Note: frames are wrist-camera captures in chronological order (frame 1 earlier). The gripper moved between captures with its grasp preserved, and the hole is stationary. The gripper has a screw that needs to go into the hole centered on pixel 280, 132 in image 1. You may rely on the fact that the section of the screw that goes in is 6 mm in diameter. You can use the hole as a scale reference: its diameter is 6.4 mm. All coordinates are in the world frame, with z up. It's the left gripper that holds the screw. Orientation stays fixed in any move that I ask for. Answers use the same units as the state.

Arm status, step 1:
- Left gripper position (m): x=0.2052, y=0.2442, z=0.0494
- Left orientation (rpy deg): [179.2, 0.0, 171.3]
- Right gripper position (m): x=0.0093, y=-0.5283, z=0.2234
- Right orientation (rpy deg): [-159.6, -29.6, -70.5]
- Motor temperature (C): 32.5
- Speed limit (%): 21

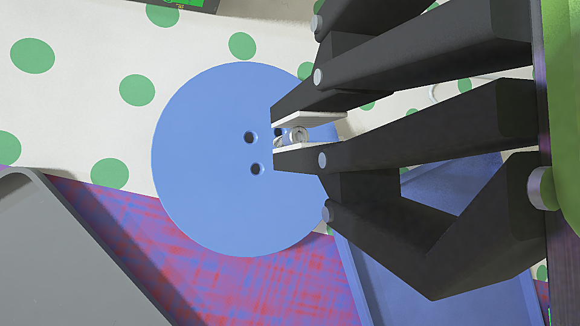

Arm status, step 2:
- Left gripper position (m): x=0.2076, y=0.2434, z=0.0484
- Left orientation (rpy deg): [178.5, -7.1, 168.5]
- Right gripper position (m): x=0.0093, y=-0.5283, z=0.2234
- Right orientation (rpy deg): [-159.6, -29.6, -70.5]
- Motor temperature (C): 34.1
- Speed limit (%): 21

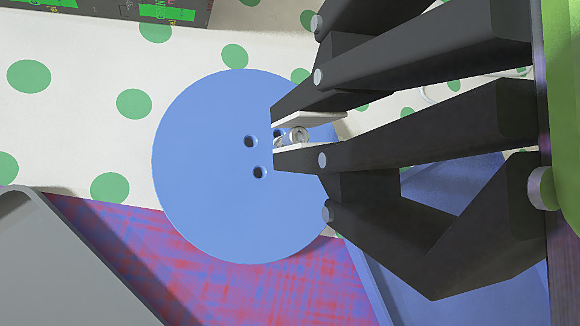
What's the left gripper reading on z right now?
0.0484 m
